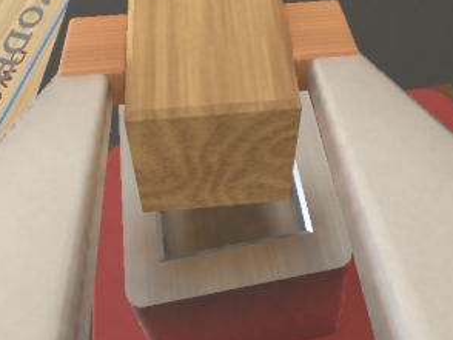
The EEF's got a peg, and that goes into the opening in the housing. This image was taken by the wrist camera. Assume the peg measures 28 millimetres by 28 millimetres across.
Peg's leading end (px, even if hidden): (211, 136)
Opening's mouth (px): (224, 168)
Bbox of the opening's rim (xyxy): [152, 94, 306, 256]
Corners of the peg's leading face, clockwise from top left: (149, 84), (264, 75), (282, 197), (149, 208)
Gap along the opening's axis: 11 mm
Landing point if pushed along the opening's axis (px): (215, 161)
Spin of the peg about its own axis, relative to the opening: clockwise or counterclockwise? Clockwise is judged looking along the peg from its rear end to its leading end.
Clockwise
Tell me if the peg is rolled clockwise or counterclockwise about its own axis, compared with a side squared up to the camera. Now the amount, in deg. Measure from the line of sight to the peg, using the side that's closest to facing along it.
Counterclockwise, 1.9°
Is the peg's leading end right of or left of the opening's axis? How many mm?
Left, 2 mm
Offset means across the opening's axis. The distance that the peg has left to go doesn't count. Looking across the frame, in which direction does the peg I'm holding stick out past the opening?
To the left.
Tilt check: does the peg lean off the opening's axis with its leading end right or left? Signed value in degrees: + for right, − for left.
-3.2
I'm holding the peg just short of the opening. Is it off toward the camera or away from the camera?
It's off away from the camera.
